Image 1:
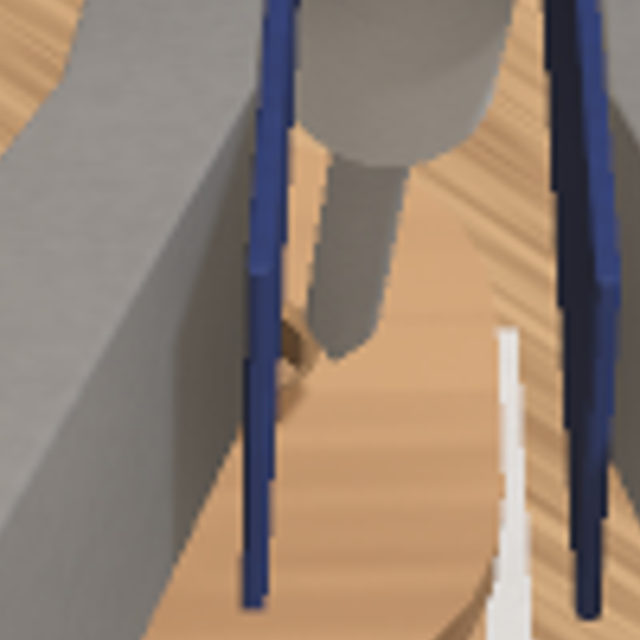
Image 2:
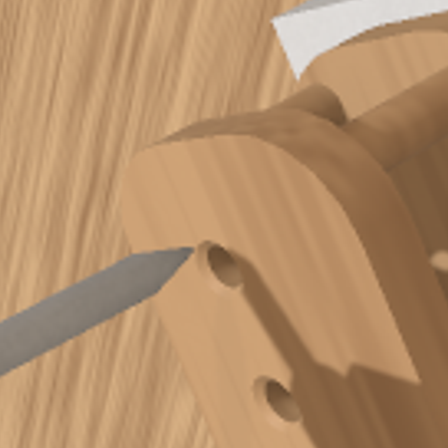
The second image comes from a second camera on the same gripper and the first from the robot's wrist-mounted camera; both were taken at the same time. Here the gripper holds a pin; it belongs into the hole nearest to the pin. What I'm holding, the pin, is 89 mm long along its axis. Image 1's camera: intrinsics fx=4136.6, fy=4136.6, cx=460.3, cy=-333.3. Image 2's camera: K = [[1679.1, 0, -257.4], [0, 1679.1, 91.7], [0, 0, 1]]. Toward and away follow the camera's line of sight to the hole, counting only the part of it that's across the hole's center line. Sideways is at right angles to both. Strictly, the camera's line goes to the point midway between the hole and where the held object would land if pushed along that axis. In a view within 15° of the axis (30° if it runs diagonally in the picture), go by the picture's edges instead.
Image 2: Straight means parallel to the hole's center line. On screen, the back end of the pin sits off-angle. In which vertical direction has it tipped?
Up
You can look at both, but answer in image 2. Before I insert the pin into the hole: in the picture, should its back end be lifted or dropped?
Dropped
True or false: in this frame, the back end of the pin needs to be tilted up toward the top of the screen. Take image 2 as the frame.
False
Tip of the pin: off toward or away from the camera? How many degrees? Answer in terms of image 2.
Away, 5.1°
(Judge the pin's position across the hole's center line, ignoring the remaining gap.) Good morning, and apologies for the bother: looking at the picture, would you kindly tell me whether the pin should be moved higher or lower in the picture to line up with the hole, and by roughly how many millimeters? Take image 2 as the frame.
Lower, by 2.6 mm
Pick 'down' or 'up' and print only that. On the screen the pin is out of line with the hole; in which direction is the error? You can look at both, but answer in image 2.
up
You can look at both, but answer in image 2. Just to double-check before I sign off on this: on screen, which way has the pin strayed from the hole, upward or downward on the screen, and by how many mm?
Upward, 2.6 mm
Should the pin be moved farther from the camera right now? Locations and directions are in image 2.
Yes
